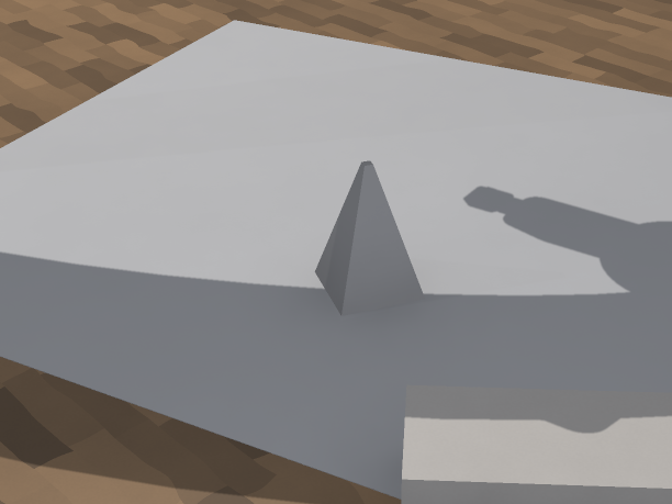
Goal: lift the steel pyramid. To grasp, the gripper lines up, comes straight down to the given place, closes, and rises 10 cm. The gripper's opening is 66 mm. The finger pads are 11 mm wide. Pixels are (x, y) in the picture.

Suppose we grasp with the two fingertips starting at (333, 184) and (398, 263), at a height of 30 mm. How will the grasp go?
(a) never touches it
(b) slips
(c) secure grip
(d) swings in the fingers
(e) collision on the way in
c
